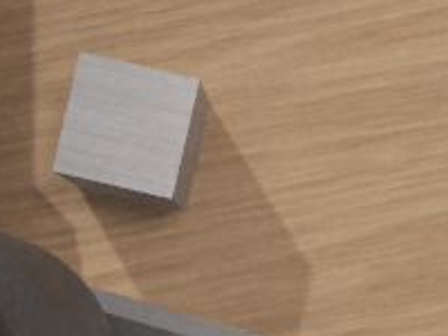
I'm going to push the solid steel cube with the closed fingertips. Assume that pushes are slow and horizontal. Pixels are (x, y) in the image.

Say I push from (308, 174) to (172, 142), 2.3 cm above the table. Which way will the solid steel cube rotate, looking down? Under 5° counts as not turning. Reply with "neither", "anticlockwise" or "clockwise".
neither
